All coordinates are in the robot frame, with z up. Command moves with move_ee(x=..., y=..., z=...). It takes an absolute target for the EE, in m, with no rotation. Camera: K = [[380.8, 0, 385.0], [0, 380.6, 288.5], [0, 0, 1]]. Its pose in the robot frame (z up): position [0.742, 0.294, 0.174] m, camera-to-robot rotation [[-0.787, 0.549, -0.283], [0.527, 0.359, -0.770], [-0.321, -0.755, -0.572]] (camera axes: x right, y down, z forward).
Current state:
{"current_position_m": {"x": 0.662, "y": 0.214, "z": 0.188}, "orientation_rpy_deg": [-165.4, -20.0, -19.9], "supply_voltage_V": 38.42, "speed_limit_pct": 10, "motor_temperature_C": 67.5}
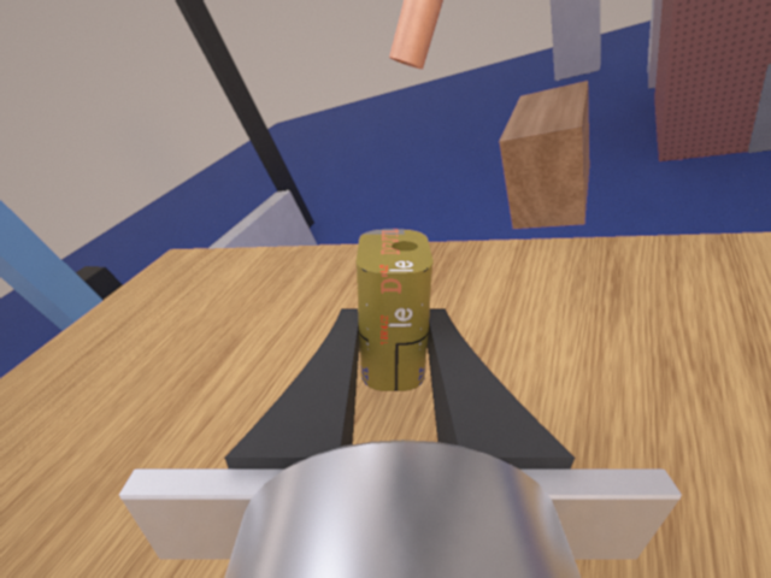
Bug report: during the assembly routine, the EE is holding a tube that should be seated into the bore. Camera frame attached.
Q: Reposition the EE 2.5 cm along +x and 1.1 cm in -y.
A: move_ee(x=0.687, y=0.203, z=0.188)
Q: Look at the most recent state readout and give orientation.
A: [-165.4, -20.0, -19.9]
